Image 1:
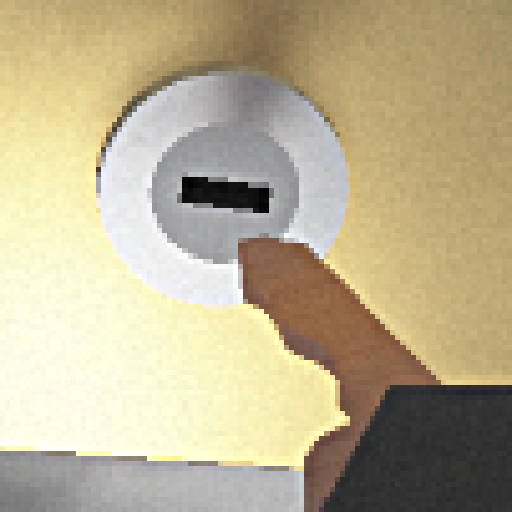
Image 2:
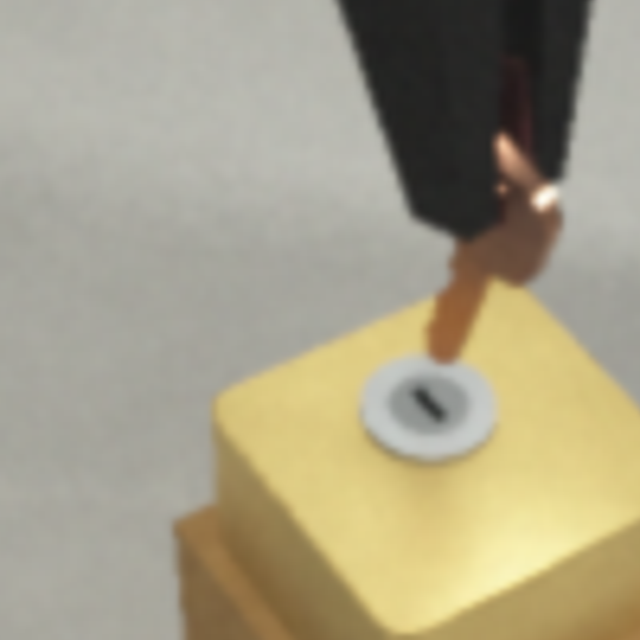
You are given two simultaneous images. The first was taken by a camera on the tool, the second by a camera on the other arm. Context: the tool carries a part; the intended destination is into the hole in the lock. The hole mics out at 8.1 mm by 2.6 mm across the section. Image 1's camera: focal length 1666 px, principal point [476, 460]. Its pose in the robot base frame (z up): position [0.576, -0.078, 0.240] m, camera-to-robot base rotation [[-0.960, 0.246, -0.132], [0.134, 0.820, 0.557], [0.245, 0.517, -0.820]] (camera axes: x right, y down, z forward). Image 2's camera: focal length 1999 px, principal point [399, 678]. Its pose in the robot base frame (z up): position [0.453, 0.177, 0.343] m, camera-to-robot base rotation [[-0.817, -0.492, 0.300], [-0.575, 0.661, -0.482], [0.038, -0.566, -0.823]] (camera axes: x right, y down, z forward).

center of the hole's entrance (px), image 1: [226, 194]
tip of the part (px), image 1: [251, 250]
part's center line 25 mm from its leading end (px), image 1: [378, 389]
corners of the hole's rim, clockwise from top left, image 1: [183, 175], [271, 186], [267, 212], [179, 202]
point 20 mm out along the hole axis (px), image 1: [255, 288]
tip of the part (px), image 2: [435, 355]
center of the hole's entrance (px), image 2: [428, 404]
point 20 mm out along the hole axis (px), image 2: [435, 318]
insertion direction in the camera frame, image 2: [-0.04, 0.57, 0.82]
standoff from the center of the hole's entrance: 12.2 mm
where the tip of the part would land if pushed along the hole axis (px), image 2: [431, 407]
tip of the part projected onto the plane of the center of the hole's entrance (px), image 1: [233, 195]

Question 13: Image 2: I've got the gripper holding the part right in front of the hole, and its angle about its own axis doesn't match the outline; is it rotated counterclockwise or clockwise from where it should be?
It's rotated 13° counterclockwise from where it should be.

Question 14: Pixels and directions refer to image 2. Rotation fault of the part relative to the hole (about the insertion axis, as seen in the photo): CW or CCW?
CCW

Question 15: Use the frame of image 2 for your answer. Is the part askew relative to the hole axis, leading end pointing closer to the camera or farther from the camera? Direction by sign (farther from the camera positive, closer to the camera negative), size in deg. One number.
12

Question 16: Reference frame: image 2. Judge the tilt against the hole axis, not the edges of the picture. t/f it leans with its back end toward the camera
true

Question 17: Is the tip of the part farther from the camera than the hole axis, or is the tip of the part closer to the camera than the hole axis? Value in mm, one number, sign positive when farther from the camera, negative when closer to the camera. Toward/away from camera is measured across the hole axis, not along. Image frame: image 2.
-0.5

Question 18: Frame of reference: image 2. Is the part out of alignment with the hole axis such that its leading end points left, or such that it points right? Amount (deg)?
left, 9 degrees

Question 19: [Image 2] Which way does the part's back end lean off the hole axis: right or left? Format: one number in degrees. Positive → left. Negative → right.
-9
